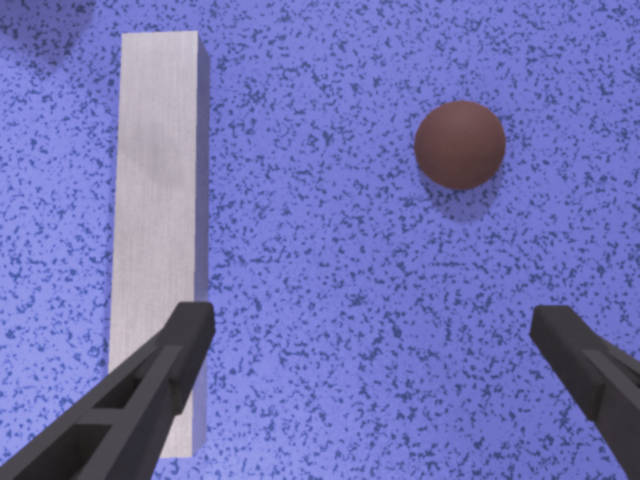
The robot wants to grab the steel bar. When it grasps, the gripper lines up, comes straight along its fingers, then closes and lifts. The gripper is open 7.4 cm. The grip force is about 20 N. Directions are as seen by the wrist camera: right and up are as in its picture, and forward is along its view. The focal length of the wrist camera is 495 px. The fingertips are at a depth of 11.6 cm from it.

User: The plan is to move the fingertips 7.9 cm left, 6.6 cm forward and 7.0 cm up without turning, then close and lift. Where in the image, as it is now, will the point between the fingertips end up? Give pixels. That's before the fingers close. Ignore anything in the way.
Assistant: [138, 99]

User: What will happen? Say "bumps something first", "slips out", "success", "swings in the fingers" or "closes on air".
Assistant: swings in the fingers
